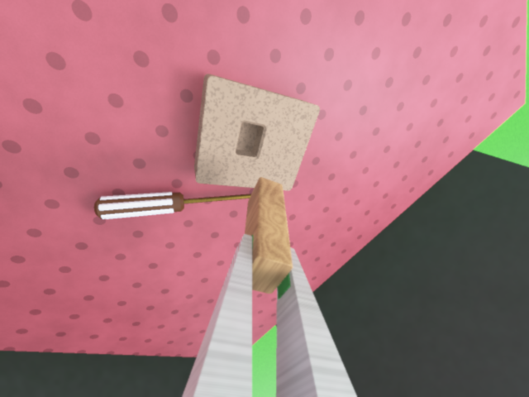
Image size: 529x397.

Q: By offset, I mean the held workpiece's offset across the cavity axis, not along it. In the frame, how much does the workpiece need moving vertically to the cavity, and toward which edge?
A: 31 mm, toward the top edge
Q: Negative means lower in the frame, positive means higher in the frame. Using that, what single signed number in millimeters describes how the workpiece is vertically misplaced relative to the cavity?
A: -31 mm
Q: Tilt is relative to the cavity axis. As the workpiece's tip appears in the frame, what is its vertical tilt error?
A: Tip tilted up
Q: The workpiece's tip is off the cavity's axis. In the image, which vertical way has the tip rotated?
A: Up
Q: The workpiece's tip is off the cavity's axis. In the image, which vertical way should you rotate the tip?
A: Down
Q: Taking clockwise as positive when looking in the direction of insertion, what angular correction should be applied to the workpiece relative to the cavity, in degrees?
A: -7°
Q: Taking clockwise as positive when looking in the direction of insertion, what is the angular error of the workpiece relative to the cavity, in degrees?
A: 7°
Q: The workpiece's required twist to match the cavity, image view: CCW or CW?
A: CCW
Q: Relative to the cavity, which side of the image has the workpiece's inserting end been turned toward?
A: Right
